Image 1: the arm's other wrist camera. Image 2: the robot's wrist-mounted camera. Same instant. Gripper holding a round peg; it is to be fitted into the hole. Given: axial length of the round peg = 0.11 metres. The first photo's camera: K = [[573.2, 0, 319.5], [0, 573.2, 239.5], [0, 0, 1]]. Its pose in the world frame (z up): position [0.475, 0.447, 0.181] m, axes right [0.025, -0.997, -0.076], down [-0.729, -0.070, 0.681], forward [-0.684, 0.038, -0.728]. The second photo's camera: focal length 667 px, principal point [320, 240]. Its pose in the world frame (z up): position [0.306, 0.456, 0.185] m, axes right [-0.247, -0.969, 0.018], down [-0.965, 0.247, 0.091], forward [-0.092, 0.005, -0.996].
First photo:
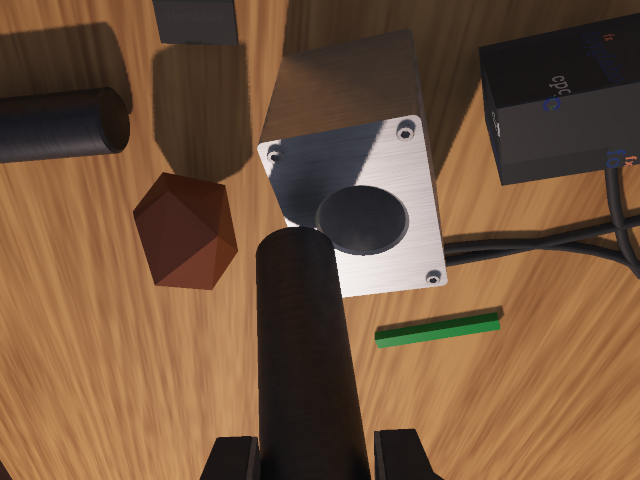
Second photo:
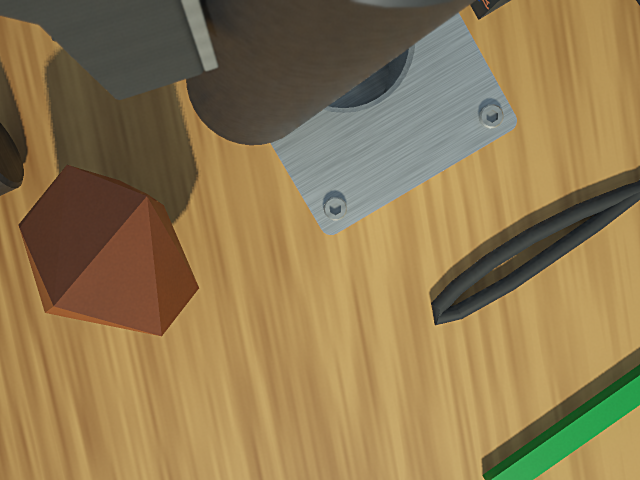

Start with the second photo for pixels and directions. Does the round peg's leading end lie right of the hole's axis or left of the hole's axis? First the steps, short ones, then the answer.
Tip at [251, 81], hole at [343, 39]
Gap along the axis ≈ 12.3 mm
Pushed straight in, it lands at [255, 88]
Its miss has a component of 88.2 px left
Scale that way ≈ 4.17 px/mm
Offset = 88.2 / 4.17 = 21.2 mm
Final answer: left

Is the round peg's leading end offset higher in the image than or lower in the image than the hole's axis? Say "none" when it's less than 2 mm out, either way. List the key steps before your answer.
Tip at [251, 81], hole at [343, 39]
Gap along the axis ≈ 12.3 mm
Pushed straight in, it lands at [255, 88]
Its miss has a component of 49.3 px down in the image
Scale that way ≈ 4.25 px/mm
Offset = 49.3 / 4.25 = 11.6 mm
Final answer: lower

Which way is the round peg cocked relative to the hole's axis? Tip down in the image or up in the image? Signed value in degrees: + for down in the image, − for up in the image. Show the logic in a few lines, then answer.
Tip at [251, 81]
50 mm back along its center line: [279, 21]
If it were straight, that would be at [222, 31]
The difference has a component of 11.4 px up in the image
At about 6.94 px/mm, that's 11.4 / 6.94 = 1.6 mm
Its tail end leans asin(1.6 / 50) = 2° that way, so its tip points down in the image
Final answer: 2

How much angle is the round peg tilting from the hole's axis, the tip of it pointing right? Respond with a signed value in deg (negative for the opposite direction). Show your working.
Tip at [251, 81]
50 mm back along its center line: [279, 21]
If it were straight, that would be at [222, 31]
The difference has a component of 56.5 px right
At about 6.78 px/mm, that's 56.5 / 6.78 = 8.3 mm
Its tail end leans asin(8.3 / 50) = 10° that way, so its tip points left
Final answer: -10
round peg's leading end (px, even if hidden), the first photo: [295, 252]
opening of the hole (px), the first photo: [362, 222]
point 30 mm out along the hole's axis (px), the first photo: [359, 282]
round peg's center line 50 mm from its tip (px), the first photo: [305, 371]
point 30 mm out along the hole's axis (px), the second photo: [351, 7]
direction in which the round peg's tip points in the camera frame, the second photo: [-0.18, -0.06, 0.98]
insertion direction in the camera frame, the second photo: [-0.02, -0.09, 1.00]
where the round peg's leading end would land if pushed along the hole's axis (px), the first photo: [298, 230]

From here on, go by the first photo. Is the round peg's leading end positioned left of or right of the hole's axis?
left

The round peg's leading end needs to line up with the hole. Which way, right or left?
right
